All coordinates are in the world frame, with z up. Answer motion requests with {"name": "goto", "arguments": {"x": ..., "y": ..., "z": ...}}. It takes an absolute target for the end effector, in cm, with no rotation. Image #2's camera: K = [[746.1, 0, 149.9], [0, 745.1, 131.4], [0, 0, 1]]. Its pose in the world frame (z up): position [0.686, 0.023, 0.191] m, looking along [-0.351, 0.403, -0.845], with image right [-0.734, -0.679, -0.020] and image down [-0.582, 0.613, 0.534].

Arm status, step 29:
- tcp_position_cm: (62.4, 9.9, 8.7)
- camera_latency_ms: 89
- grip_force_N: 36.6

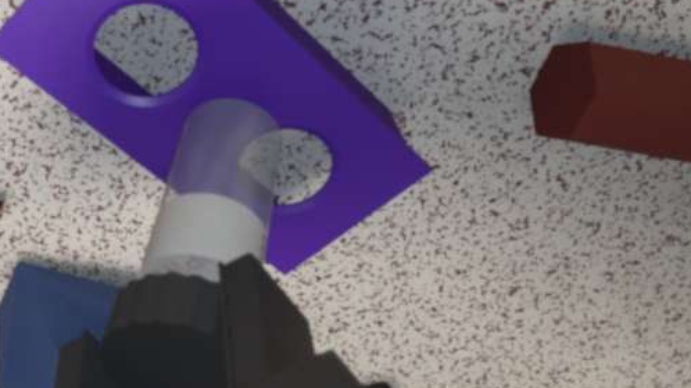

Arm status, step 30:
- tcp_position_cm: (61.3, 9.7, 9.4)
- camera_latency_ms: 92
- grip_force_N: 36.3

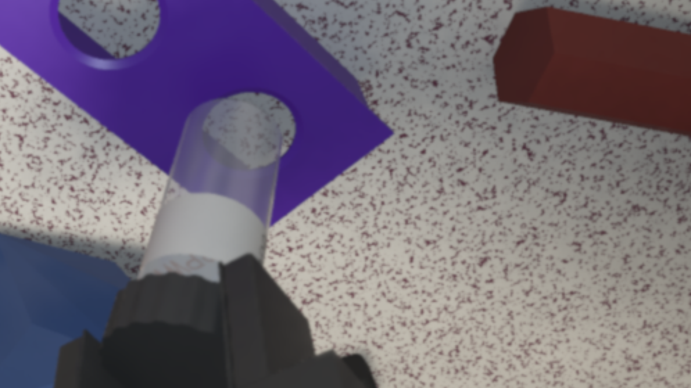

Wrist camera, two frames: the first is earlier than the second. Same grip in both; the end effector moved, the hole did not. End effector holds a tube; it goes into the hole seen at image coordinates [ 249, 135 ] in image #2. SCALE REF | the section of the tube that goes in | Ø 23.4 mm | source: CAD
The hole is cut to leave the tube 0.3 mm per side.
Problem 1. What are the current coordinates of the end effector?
(61.3, 9.7, 9.4)

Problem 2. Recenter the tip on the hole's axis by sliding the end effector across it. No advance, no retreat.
{"name": "goto", "arguments": {"x": 60.4, "y": 9.9, "z": 9.4}}

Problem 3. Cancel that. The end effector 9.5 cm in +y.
{"name": "goto", "arguments": {"x": 61.3, "y": 19.2, "z": 9.4}}
